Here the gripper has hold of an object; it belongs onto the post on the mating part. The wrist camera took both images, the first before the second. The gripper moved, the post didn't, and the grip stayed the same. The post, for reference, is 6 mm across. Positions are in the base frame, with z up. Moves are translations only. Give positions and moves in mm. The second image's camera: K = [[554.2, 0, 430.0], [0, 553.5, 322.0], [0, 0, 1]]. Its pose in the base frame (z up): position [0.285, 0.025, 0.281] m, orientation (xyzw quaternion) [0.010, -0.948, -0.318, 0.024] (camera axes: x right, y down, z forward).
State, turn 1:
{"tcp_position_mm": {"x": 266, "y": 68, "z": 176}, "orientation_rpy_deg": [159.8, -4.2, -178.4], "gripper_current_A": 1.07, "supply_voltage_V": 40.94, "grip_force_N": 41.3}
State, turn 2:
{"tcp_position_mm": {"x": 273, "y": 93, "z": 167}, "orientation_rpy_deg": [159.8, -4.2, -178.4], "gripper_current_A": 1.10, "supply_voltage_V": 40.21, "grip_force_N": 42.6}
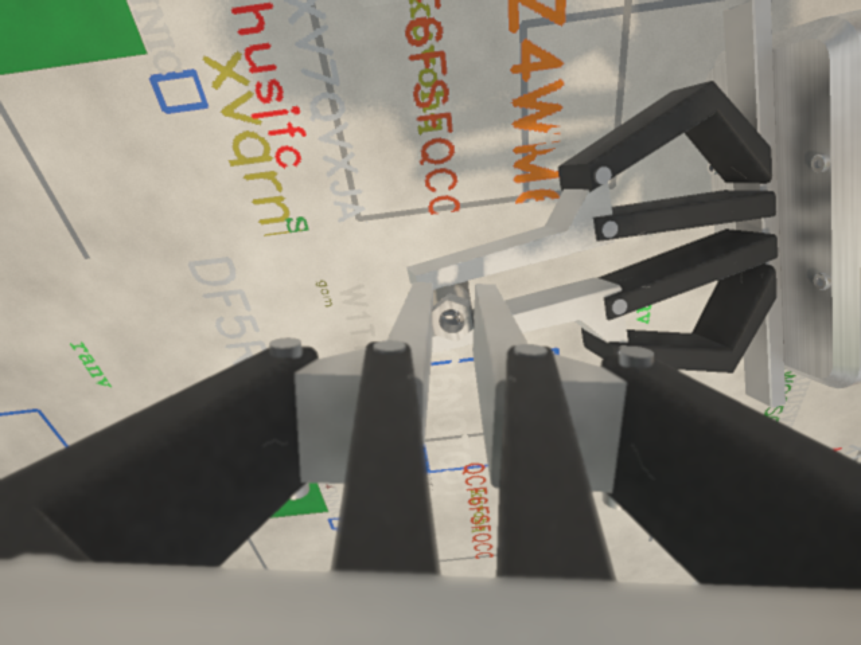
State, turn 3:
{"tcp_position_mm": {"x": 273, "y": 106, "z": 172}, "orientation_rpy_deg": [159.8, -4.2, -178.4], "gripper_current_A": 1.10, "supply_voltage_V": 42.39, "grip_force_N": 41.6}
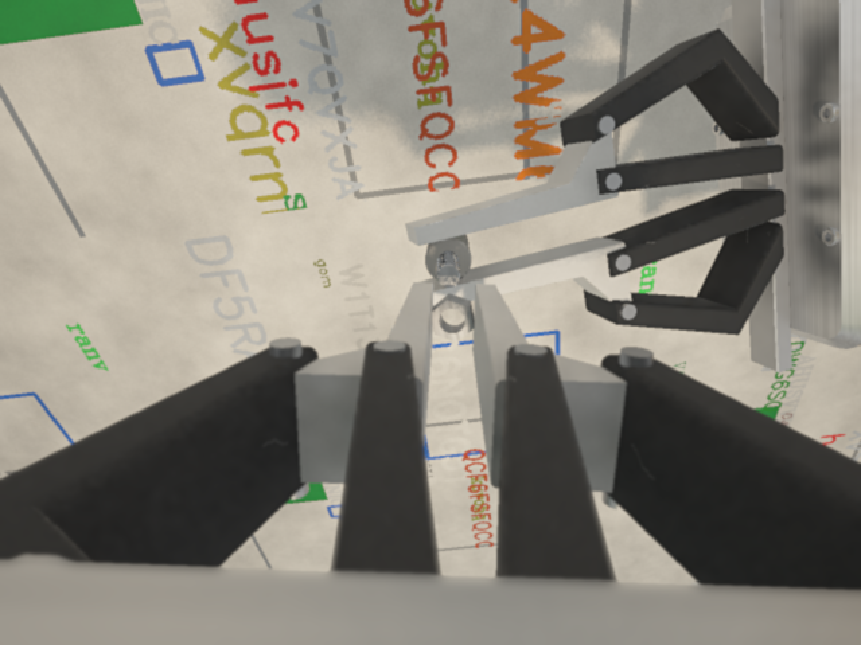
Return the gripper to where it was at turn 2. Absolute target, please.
{"x": 273, "y": 93, "z": 167}
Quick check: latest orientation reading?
[159.8, -4.2, -178.4]
